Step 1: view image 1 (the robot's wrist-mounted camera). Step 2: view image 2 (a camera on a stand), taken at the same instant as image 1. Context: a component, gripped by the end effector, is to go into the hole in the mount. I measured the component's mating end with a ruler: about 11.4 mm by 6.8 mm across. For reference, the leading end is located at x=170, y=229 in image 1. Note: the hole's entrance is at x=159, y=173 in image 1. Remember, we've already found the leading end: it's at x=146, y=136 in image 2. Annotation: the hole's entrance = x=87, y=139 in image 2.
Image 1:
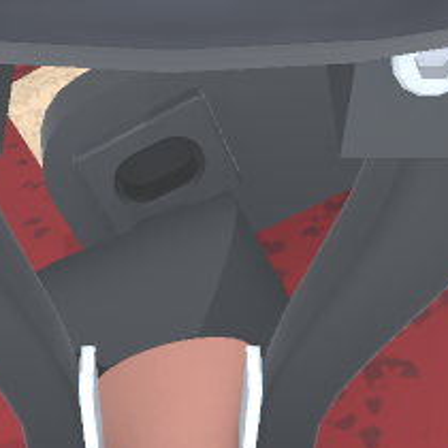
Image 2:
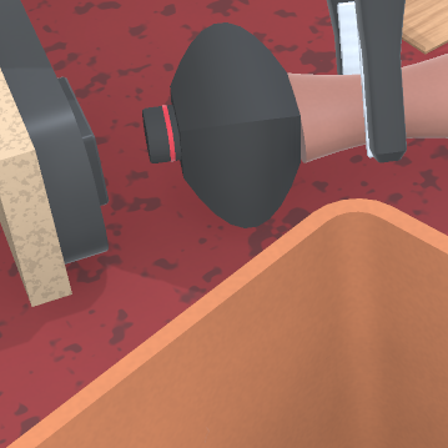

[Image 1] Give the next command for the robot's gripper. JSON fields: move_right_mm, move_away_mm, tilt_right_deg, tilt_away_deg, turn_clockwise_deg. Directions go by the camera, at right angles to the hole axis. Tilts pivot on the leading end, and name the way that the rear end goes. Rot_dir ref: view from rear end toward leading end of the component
{"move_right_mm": 0.3, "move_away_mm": -2.5, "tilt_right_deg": 9, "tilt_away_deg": -6, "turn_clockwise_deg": 2}
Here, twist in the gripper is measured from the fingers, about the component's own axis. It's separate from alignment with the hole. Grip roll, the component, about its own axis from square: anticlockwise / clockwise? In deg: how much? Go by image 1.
27.0° anticlockwise
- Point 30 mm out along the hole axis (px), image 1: x=190, y=304
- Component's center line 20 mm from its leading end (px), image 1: x=170, y=338
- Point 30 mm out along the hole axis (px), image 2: x=250, y=90
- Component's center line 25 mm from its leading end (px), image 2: x=287, y=118
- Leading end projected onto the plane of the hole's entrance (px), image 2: x=91, y=152
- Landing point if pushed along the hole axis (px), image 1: x=161, y=189
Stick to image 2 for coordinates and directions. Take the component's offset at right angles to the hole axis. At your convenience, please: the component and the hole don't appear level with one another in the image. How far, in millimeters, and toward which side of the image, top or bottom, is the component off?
Toward the bottom, 2.4 mm
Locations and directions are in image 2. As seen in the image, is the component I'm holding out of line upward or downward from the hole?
downward
